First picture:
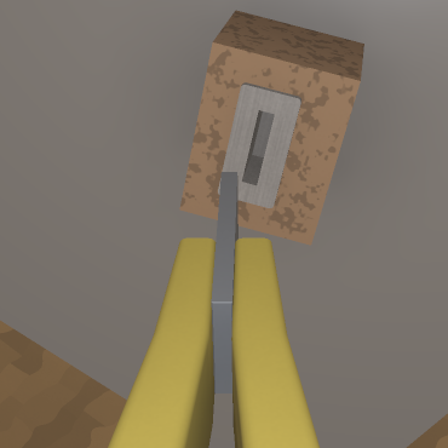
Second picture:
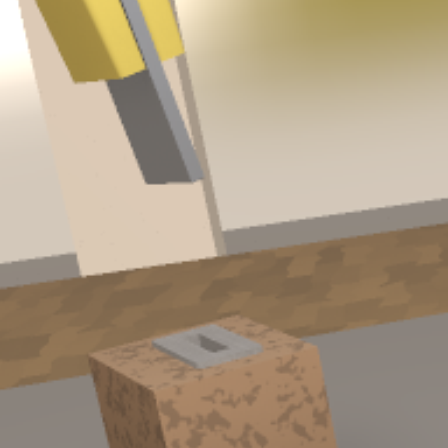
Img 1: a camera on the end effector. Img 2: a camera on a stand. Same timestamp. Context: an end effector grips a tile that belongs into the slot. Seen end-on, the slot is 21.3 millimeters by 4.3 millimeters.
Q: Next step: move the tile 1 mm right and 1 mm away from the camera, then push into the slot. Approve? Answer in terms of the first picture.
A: No. Swing the tile's tail end 9° left, pivoting on its tip. Twist it 12° clockwise, as seen from its tail end. Then make that move, and slide it straight in.
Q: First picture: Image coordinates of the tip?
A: (230, 212)
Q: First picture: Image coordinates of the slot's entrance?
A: (257, 148)
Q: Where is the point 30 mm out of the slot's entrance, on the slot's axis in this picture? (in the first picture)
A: (238, 200)
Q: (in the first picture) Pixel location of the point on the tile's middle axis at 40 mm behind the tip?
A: (224, 329)
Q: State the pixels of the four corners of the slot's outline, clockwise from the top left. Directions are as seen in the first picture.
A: (258, 110), (274, 114), (256, 185), (241, 181)
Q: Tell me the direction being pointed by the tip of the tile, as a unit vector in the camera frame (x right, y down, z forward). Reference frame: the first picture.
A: [0.00, -0.51, 0.86]
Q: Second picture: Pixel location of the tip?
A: (175, 181)
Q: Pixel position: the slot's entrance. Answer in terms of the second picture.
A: (205, 342)
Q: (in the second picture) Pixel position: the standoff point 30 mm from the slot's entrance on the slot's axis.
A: (178, 215)
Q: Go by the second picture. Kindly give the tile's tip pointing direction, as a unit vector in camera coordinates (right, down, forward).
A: [0.28, 0.89, 0.37]
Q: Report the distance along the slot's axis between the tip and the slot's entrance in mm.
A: 38 mm
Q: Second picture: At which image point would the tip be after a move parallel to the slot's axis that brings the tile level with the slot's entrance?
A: (209, 342)
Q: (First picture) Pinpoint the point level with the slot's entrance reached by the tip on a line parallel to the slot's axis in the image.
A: (255, 145)
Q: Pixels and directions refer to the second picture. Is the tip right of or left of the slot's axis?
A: right
